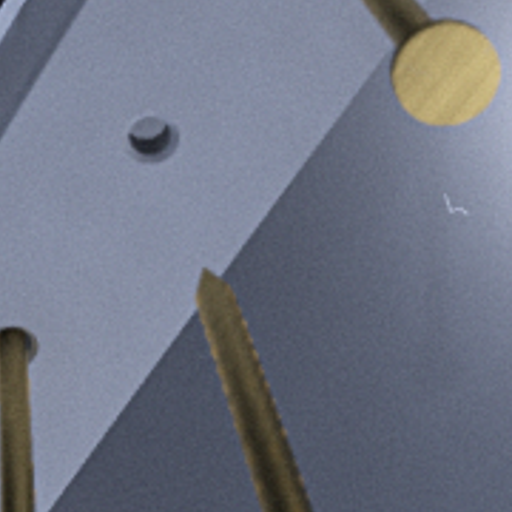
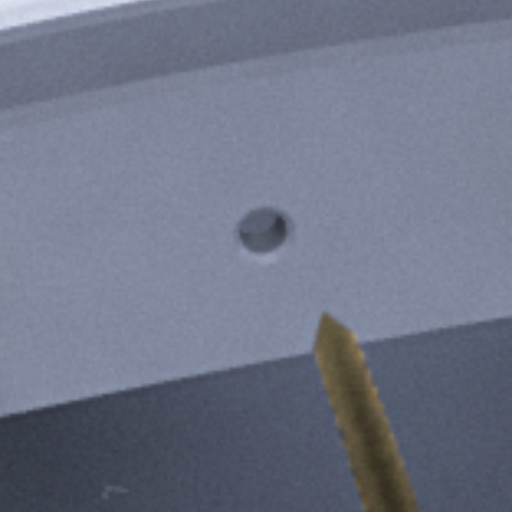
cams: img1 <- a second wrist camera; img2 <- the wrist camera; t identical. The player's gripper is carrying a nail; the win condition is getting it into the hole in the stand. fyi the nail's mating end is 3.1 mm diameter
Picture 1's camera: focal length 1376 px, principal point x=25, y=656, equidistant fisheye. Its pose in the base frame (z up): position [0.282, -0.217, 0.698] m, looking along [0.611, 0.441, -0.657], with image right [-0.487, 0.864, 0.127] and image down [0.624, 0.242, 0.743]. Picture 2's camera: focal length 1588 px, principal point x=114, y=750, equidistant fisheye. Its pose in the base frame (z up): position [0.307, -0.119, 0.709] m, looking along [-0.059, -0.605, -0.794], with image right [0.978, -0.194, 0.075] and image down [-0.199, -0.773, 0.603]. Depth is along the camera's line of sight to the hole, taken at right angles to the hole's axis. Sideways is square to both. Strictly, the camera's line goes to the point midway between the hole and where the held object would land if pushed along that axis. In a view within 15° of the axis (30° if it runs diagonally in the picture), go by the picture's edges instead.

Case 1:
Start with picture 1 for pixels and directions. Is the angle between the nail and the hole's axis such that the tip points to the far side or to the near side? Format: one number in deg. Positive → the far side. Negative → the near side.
1
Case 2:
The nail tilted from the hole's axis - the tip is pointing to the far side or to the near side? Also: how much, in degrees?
far side, 1 degree
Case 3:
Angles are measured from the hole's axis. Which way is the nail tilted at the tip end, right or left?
Left
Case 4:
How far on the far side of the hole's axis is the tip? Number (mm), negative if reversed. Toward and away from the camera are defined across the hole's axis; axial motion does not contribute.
3
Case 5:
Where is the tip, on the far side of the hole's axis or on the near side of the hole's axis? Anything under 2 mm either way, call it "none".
far side
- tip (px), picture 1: x=204, y=269
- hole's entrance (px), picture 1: x=150, y=138
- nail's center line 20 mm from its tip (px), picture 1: x=251, y=402
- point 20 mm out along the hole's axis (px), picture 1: x=175, y=237
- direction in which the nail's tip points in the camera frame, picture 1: [-0.06, -0.69, 0.72]
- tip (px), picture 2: x=324, y=314
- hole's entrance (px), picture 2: x=264, y=235
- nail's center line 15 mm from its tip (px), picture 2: x=363, y=425
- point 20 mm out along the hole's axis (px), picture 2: x=313, y=353
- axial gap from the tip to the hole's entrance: 21 mm
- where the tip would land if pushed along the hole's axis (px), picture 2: x=271, y=197
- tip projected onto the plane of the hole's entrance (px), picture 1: x=175, y=164
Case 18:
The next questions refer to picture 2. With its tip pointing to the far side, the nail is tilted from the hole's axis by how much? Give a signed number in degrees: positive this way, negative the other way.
1
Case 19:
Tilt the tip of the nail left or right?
Left
